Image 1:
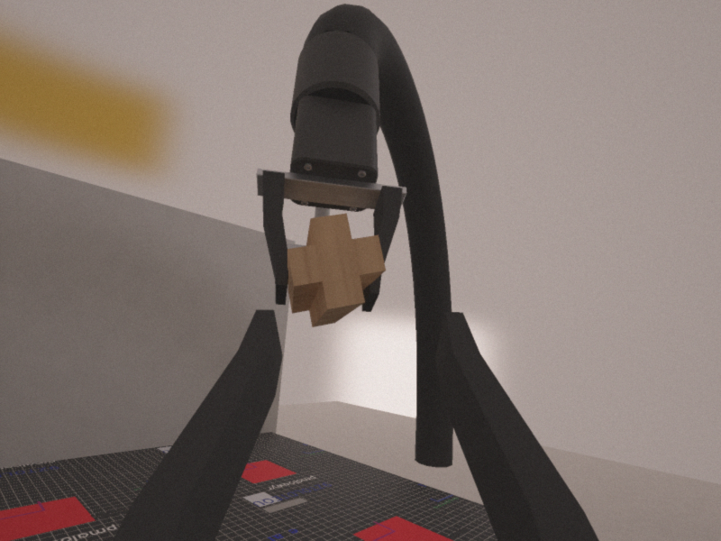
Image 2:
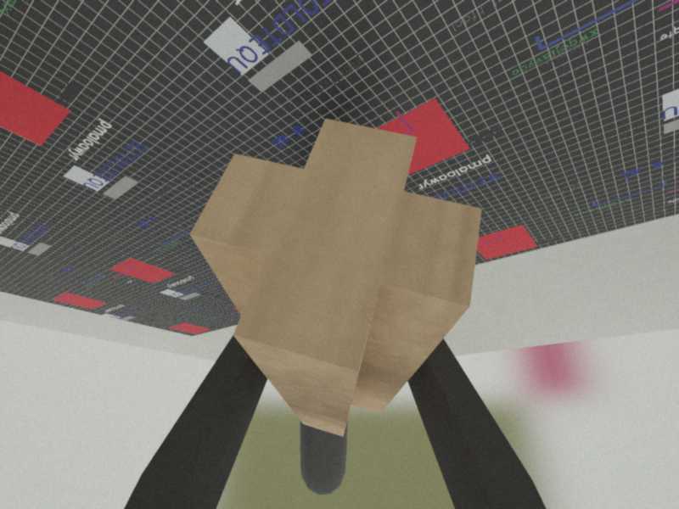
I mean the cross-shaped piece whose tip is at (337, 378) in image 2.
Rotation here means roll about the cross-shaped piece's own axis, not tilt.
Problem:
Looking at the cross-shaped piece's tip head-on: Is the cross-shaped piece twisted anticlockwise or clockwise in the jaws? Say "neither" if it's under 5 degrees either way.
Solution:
Anticlockwise

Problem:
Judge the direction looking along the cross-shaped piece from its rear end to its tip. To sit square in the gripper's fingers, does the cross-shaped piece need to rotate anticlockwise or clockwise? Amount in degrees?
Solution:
Anticlockwise, 15 degrees

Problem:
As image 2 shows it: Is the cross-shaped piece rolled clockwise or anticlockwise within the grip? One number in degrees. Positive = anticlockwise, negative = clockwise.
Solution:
-15

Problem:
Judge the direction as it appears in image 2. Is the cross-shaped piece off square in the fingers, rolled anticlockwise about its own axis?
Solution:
No
